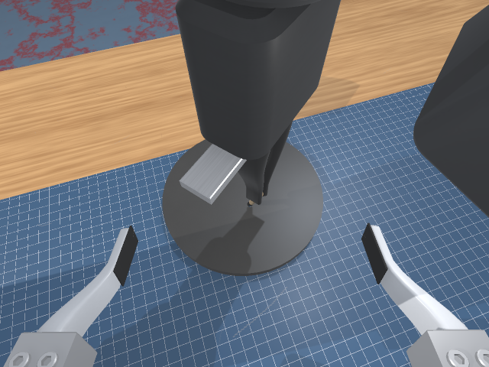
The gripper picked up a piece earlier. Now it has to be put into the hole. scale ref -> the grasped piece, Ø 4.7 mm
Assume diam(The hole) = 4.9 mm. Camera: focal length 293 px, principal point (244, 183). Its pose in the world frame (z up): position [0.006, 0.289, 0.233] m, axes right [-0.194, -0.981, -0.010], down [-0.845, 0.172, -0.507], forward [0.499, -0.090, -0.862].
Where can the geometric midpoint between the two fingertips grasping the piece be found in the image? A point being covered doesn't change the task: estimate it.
(256, 196)
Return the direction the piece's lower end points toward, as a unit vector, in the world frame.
[0.25, 0.19, -0.95]
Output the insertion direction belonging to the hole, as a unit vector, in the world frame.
[0.00, 0.00, -1.00]
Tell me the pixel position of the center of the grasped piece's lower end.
(251, 202)
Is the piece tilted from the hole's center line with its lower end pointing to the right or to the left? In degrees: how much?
Unclear from this view: probably between 57° left and 31° right. A closer look or another angle would help.
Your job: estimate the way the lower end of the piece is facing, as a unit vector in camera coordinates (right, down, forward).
[-0.23, 0.30, 0.93]
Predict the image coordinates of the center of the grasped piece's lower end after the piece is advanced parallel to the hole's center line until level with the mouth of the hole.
(251, 205)
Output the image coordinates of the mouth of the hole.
(249, 204)
